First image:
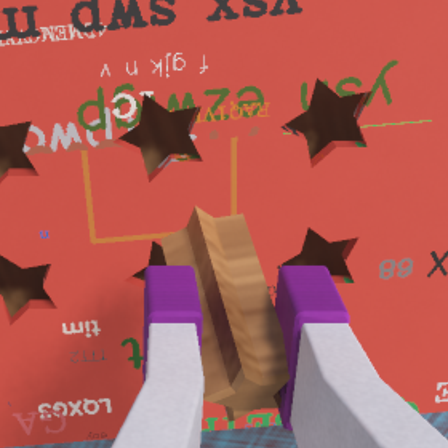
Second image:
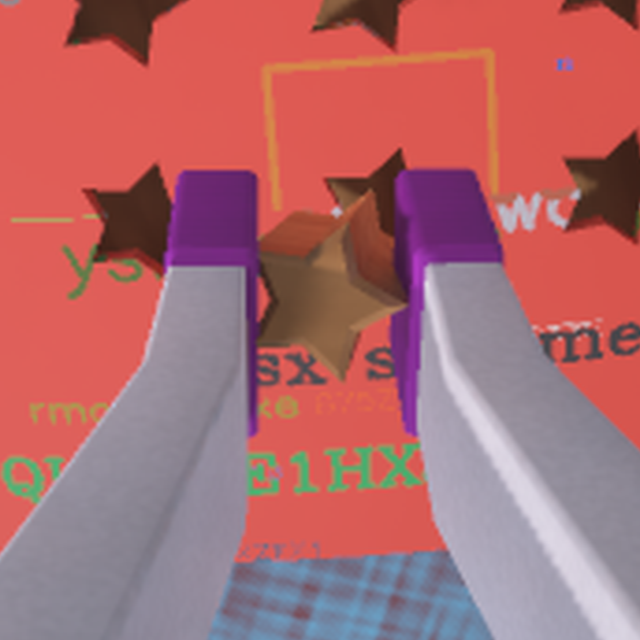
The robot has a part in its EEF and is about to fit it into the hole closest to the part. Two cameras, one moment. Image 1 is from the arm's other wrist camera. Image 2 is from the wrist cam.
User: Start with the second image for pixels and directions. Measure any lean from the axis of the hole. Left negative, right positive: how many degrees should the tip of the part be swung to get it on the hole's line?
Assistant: -4.5°
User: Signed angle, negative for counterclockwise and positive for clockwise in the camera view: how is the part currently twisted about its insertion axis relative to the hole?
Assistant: 4.5°
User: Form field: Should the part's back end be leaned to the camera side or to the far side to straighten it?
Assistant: The back end should be leaned 17.6° to the far side.
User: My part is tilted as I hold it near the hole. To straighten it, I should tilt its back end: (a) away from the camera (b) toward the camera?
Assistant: a
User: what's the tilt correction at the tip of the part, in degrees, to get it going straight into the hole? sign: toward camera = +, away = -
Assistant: +17.6°
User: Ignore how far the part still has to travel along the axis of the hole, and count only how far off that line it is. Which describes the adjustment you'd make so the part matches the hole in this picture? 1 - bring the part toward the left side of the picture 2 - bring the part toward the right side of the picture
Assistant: 2
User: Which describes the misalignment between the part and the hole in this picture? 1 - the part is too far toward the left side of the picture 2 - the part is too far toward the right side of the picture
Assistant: 1
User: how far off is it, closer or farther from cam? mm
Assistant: closer, 6.6 mm
